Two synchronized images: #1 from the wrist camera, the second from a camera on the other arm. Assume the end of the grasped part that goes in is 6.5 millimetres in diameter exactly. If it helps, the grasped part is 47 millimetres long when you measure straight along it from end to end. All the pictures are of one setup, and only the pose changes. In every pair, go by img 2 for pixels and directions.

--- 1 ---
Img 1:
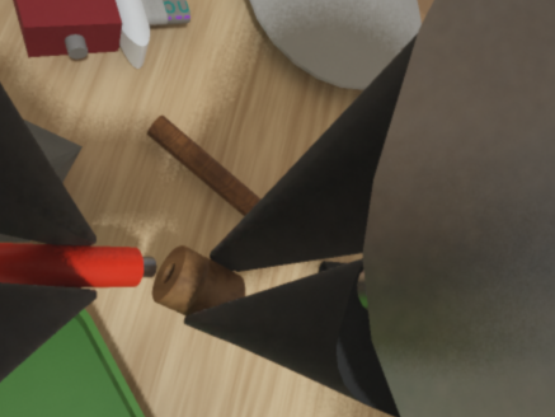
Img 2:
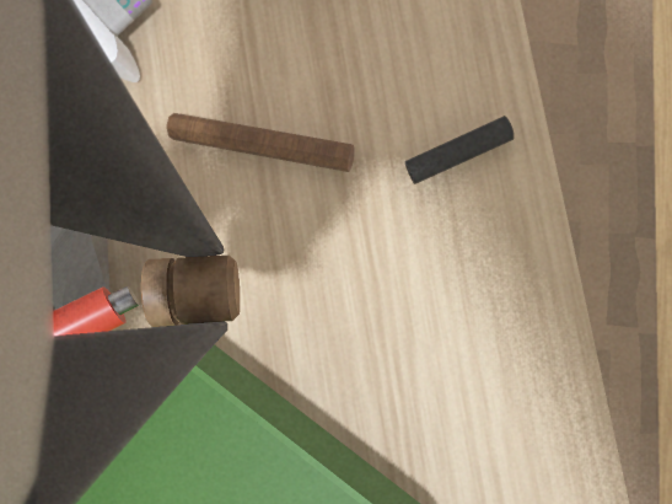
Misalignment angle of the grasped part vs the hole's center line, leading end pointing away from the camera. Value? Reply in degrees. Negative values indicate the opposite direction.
7

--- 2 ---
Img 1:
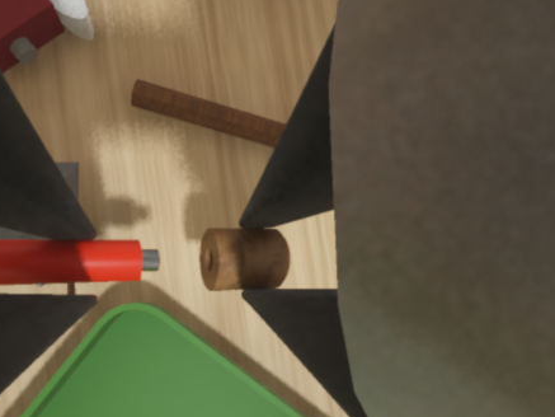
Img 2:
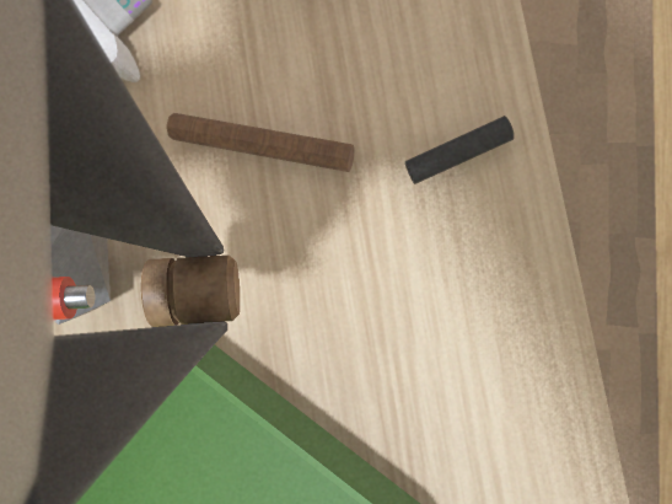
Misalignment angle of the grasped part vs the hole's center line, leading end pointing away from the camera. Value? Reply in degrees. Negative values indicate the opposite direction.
0
